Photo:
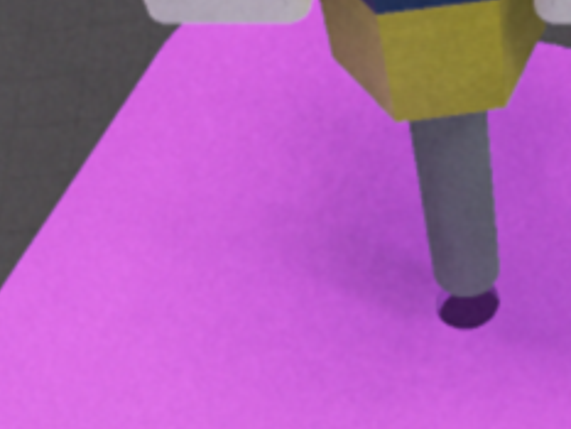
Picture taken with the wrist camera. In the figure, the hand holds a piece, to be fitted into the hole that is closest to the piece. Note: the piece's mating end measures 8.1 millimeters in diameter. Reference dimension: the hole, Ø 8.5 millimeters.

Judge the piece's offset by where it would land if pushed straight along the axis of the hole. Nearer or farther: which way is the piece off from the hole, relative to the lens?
Nearer
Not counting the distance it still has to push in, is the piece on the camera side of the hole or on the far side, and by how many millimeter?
On the camera side, 3.6 mm.
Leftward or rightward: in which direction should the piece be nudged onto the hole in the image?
Leftward
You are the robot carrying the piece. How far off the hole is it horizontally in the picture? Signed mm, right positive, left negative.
+0.9 mm
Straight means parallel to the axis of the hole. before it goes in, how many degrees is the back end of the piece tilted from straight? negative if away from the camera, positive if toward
+3°
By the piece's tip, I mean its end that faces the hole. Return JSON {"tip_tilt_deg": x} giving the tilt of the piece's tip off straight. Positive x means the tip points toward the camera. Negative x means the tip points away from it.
{"tip_tilt_deg": -3}
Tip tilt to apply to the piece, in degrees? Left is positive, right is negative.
-4°
